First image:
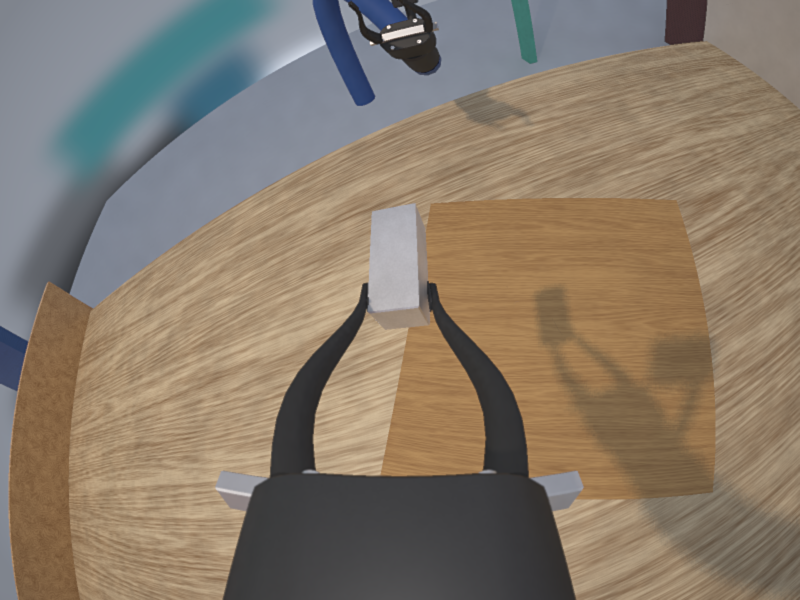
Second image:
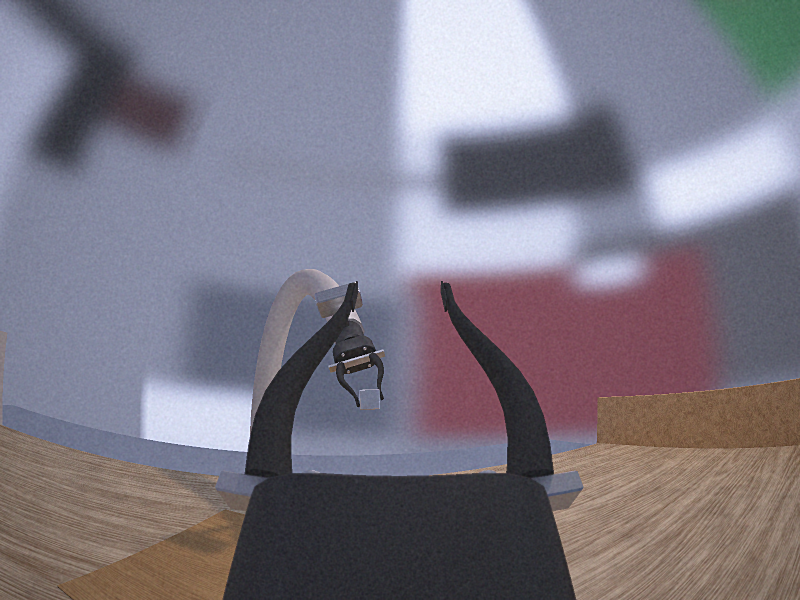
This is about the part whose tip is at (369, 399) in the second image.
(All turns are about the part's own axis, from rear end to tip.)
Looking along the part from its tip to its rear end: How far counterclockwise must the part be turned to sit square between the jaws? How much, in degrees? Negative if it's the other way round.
16
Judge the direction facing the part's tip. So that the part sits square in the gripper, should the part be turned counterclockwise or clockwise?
counterclockwise
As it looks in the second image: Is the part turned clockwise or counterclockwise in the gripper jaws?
clockwise
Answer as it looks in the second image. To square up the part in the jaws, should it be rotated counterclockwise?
yes
